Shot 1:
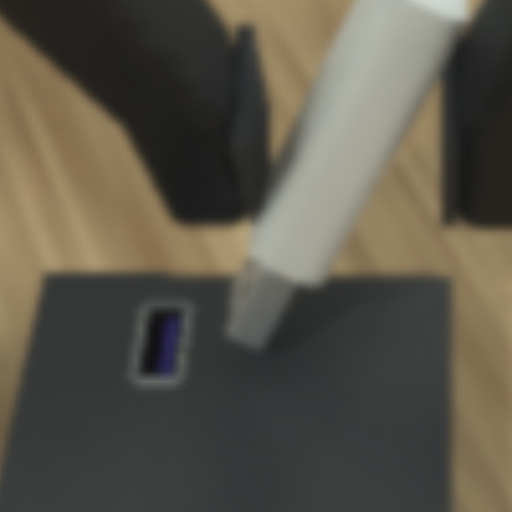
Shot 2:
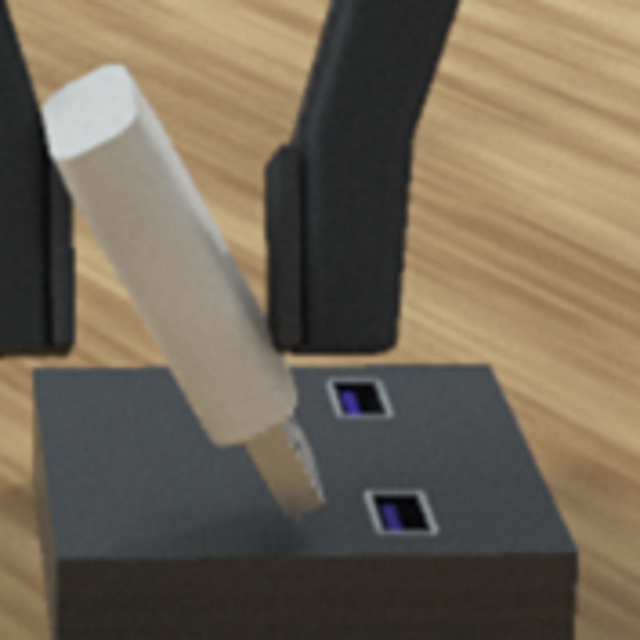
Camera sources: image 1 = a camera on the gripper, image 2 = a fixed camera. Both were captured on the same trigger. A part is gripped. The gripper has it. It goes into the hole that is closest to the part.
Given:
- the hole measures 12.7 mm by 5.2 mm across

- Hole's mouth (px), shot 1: (161, 342)
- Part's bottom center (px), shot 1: (246, 317)
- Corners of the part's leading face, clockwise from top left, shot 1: (232, 284), (264, 297), (260, 352), (226, 338)
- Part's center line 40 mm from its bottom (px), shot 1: (393, 44)
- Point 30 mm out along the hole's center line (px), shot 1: (125, 152)
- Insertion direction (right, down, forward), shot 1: [0.00, 0.59, 0.80]
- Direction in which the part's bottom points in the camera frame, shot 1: [-0.47, 0.66, 0.58]
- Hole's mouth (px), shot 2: (400, 512)
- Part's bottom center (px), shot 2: (299, 485)
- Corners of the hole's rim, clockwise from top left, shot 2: (369, 493), (417, 492), (433, 533), (383, 533)
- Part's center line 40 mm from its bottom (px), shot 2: (126, 178)
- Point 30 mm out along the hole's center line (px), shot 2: (411, 232)
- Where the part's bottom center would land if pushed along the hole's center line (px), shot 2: (298, 517)
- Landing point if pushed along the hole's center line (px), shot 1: (248, 337)

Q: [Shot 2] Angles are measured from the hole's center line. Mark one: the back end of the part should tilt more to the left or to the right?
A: right

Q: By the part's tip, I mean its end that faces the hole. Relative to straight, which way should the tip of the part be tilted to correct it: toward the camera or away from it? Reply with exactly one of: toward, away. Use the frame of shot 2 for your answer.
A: toward

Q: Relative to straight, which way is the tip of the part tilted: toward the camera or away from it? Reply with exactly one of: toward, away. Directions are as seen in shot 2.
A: away

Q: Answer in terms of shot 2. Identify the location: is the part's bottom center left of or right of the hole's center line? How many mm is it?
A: Left, 11 mm

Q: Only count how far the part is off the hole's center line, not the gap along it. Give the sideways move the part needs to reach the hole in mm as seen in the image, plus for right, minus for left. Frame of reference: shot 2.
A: +11 mm

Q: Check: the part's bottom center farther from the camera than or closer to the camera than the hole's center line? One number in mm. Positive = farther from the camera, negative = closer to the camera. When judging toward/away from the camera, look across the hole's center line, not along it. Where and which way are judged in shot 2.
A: -2

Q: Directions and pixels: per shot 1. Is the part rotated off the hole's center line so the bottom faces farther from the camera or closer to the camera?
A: Closer

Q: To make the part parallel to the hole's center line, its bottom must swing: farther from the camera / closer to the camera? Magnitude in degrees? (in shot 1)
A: Farther, 6°
